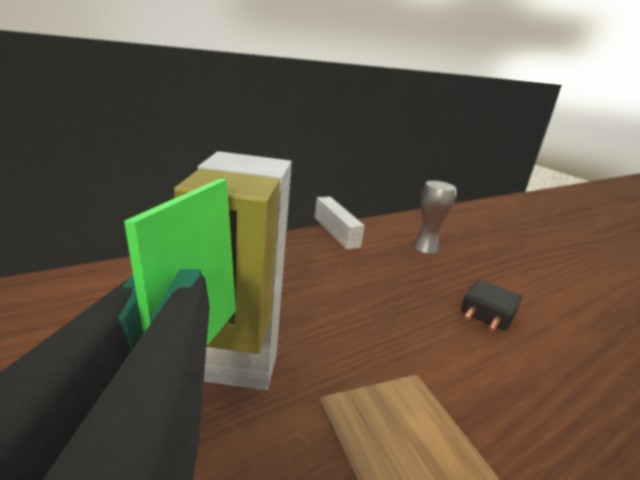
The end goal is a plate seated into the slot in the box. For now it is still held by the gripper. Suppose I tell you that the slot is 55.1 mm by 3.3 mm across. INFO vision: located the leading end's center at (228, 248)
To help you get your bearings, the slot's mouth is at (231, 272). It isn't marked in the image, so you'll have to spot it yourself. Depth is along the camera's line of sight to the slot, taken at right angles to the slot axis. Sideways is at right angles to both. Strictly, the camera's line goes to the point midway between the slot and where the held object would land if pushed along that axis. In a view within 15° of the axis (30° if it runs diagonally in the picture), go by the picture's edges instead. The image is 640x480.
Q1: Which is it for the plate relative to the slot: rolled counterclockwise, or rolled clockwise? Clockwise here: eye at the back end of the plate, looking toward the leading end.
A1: Counterclockwise
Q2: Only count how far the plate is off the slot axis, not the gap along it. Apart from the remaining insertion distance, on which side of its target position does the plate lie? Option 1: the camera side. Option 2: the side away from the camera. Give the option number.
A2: 1
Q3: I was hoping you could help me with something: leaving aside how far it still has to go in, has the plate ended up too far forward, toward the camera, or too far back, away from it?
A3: forward
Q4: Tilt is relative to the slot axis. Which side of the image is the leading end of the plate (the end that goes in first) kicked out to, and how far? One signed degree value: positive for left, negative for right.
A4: -9.7°
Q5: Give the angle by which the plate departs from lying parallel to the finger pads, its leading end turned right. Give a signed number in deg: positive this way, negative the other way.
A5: 13.0
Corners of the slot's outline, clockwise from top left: (228, 210), (236, 211), (234, 325), (227, 324)
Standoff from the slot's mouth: 7 mm
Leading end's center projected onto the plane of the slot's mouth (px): (232, 241)
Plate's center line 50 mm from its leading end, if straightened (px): (176, 329)
